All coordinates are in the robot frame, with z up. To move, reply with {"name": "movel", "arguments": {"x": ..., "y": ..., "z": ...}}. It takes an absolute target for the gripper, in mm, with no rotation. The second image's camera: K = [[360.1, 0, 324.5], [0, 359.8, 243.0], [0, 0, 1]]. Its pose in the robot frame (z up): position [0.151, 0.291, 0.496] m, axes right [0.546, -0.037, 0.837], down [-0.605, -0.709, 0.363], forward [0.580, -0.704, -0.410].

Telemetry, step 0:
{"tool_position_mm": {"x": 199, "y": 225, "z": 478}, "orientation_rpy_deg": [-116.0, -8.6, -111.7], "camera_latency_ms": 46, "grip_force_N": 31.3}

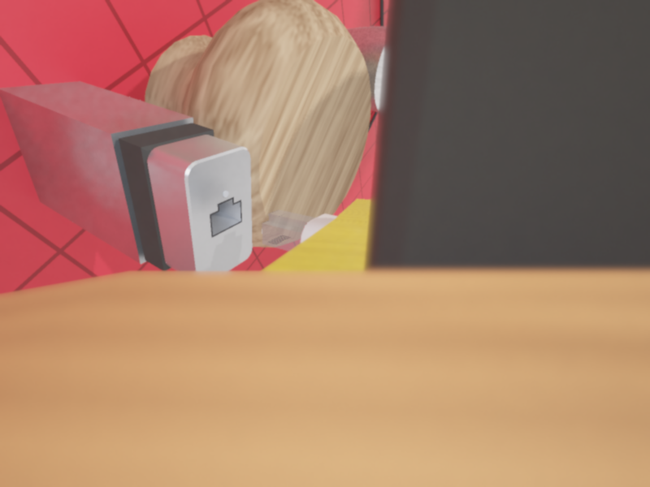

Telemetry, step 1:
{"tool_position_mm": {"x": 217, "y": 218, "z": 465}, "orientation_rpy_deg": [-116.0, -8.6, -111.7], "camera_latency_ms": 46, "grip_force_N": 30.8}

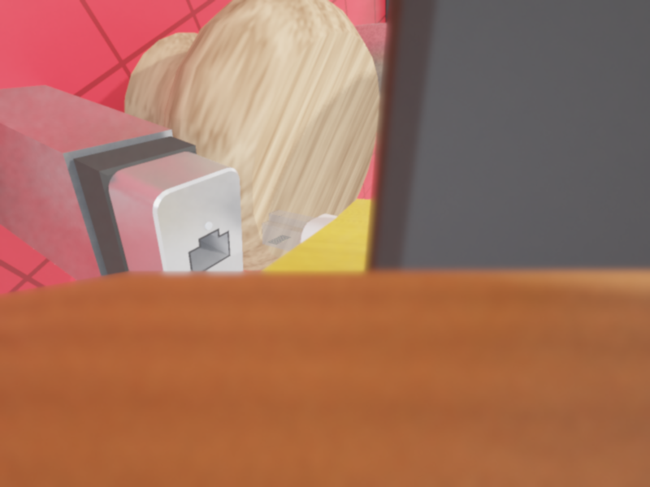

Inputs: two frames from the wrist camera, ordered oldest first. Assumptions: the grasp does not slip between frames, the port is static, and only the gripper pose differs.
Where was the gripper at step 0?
{"x": 199, "y": 225, "z": 478}

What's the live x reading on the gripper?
217 mm

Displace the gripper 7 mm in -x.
{"name": "movel", "arguments": {"x": 210, "y": 218, "z": 465}}
